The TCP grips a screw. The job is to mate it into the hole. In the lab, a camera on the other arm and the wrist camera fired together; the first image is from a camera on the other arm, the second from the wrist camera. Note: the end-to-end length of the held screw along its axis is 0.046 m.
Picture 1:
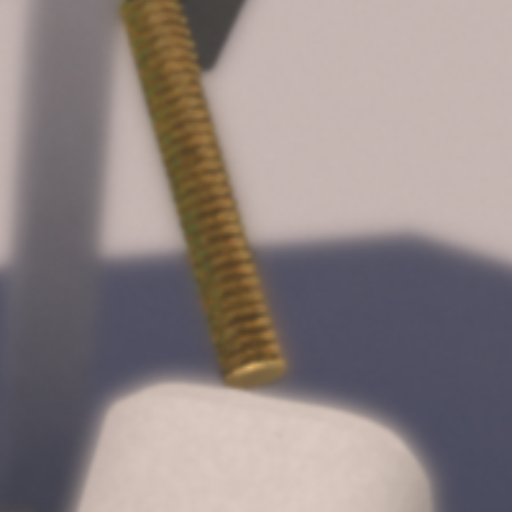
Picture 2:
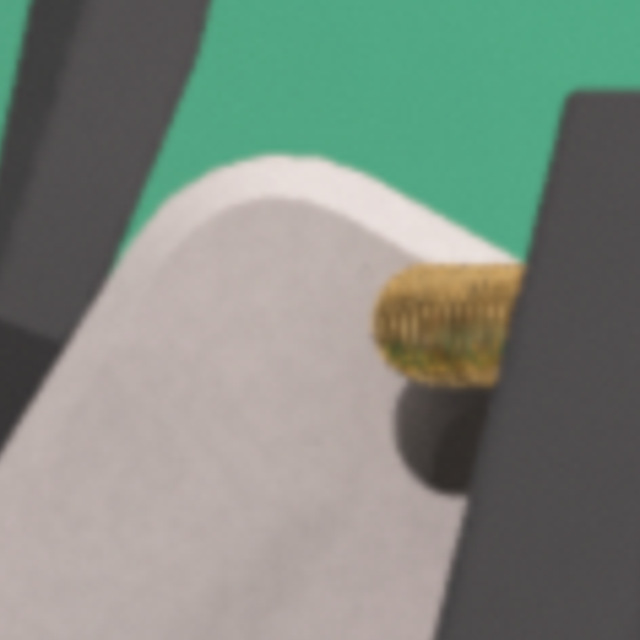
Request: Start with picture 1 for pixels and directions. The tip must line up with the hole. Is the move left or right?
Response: Left
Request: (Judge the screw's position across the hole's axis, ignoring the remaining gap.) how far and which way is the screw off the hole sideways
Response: 2.8 mm right
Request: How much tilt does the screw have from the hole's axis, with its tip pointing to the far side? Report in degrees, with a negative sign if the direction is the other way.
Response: 2
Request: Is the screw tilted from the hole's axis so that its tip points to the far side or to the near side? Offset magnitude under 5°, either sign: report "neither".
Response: neither
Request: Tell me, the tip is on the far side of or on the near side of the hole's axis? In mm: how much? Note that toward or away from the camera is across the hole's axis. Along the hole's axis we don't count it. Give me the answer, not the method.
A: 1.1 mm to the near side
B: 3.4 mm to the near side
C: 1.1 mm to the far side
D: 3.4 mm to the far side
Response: B
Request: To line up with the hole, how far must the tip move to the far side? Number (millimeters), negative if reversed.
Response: 3.4
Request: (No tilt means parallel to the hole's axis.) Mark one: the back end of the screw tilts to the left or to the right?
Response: left
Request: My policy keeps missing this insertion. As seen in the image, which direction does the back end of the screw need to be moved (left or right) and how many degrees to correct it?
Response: Right, 29 degrees
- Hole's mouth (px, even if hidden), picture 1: (206, 410)
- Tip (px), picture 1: (256, 379)
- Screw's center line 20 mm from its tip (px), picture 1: (184, 129)
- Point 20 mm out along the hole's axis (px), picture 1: (271, 170)
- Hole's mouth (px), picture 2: (466, 423)
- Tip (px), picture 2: (422, 322)
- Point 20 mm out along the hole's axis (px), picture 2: (427, 373)
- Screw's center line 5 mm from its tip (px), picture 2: (472, 323)
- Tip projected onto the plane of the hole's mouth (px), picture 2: (426, 327)
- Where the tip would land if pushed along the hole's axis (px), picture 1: (249, 405)
